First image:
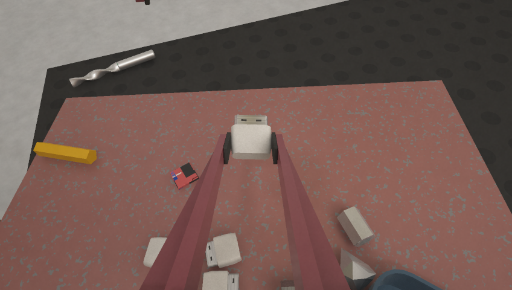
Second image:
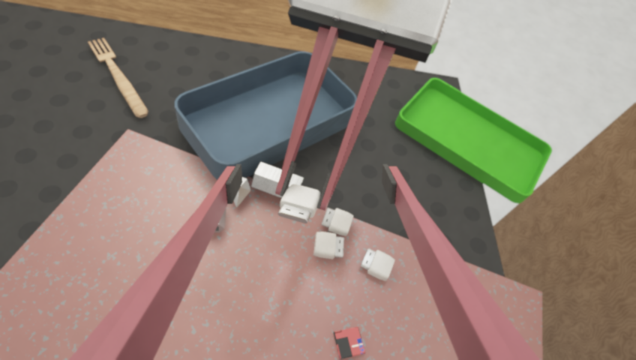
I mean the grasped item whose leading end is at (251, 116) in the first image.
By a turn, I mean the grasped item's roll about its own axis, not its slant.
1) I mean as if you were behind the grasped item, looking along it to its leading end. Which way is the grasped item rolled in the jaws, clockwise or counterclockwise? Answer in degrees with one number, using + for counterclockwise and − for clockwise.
-5
